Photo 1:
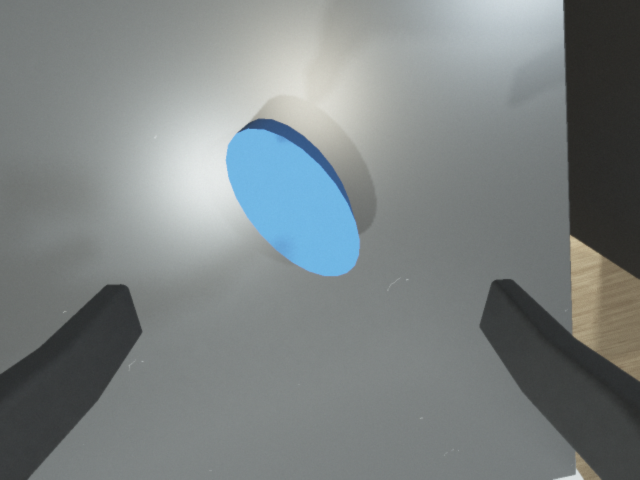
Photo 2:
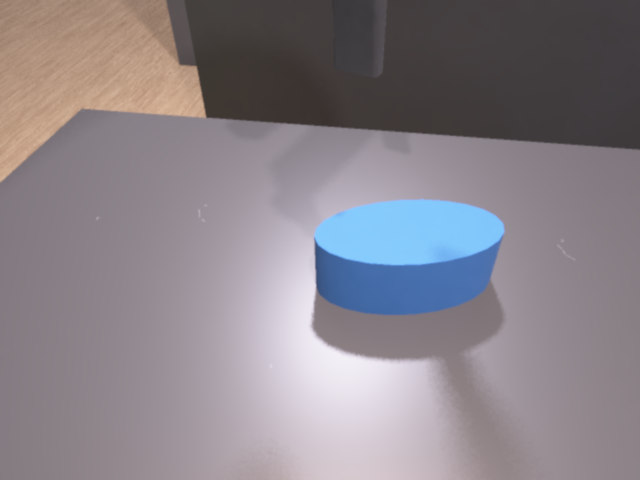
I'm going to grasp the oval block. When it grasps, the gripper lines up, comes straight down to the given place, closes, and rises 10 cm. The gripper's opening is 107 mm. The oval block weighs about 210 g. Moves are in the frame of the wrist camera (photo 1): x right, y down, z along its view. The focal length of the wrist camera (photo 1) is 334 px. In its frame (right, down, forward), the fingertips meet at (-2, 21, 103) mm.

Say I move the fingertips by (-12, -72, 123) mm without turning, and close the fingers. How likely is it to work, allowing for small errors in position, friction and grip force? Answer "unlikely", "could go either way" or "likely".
likely

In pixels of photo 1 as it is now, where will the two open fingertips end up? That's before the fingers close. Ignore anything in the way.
(218, 164) and (377, 163)

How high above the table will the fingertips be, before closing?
15 mm

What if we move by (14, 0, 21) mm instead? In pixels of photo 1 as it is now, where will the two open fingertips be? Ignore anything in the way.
(206, 298) and (495, 294)

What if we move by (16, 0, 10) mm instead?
(200, 304) and (517, 300)

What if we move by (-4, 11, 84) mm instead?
(212, 299) and (403, 296)

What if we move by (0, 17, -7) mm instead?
(121, 377) and (497, 371)

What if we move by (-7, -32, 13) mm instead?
(136, 210) and (447, 207)
